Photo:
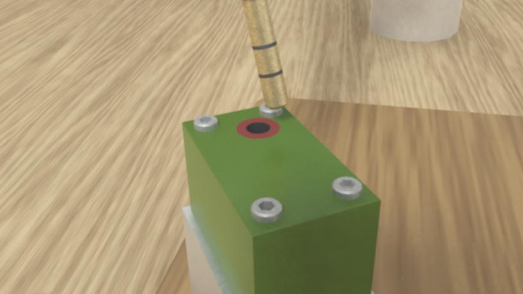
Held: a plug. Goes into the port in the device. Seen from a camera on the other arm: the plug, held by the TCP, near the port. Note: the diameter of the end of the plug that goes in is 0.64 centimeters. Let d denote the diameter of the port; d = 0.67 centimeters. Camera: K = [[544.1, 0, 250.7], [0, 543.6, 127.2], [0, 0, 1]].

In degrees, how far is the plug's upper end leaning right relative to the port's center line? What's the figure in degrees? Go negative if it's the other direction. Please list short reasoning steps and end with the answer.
Leading end at (277, 106)
20 mm back along its center line: (261, 32)
If it were straight, that would be at (277, 33)
The difference has a component of 15.3 px left
At about 4.02 px/mm, that's 15.3 / 4.02 = 3.8 mm
Its upper end leans asin(3.8 / 20) = 11° that way, so its leading end points right
Answer: -11
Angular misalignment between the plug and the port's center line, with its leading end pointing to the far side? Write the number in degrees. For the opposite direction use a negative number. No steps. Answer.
-7
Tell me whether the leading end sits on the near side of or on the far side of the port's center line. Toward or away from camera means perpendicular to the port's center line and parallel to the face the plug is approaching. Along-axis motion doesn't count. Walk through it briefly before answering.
Leading end at (277, 106), port at (258, 128)
Gap along the axis ≈ 7.9 mm
Pushed straight in, it lands at (277, 132)
Its miss has a component of 4.5 px to the near side
Scale that way ≈ 1.78 px/mm
Offset = 4.5 / 1.78 = 2.5 mm
Answer: Near side
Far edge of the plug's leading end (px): (277, 103)
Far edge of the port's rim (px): (258, 122)
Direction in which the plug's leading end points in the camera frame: [0.22, 0.91, 0.35]
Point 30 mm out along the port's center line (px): (255, 22)
